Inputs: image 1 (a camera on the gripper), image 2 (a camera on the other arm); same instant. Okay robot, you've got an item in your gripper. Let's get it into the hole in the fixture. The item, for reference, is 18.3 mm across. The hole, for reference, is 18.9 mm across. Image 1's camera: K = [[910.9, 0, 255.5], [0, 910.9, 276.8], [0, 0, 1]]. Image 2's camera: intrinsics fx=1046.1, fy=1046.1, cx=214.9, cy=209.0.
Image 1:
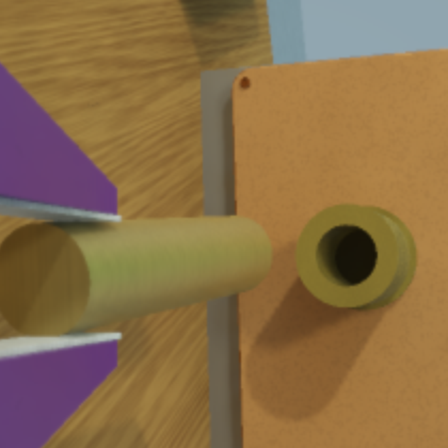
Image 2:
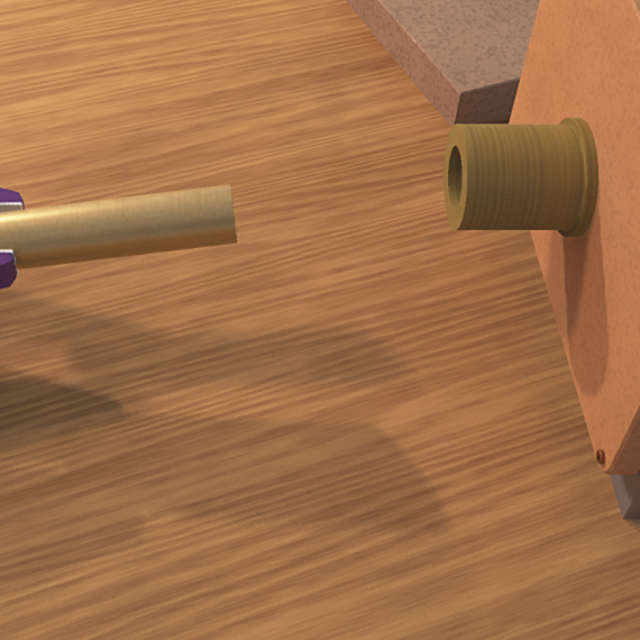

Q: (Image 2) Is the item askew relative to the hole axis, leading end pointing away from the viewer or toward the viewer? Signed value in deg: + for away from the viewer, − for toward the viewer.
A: -1

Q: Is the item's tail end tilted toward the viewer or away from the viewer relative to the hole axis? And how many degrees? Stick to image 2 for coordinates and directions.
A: 1° away

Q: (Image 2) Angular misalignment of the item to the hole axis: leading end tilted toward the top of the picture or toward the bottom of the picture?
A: up

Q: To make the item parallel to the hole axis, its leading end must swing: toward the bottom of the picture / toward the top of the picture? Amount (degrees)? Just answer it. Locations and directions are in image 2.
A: 7° down

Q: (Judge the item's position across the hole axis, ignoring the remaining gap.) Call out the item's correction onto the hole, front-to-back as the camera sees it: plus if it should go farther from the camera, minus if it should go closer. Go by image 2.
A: -9.8 mm
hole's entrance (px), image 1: [346, 255]
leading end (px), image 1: [236, 254]
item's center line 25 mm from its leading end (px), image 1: [191, 260]
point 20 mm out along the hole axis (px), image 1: [333, 253]
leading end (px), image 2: [233, 213]
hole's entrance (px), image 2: [454, 177]
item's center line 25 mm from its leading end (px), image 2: [153, 223]
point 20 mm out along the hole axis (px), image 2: [387, 177]
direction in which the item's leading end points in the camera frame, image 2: [0.99, -0.12, -0.02]
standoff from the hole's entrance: 65.8 mm
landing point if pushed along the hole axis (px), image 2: [447, 214]
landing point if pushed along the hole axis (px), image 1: [298, 259]

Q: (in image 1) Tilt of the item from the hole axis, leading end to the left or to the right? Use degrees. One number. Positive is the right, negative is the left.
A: +6
